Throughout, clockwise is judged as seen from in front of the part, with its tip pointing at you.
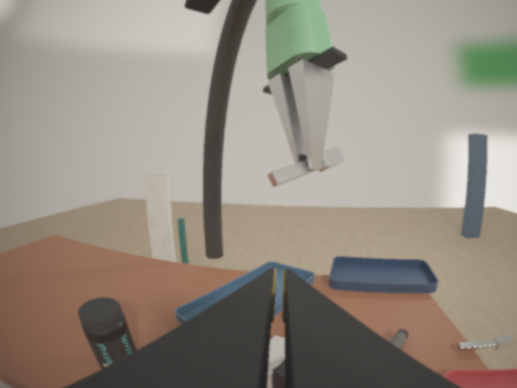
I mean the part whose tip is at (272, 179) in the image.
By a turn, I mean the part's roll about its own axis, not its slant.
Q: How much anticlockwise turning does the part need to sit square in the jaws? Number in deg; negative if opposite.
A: -16
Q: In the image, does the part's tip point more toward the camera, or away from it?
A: Toward
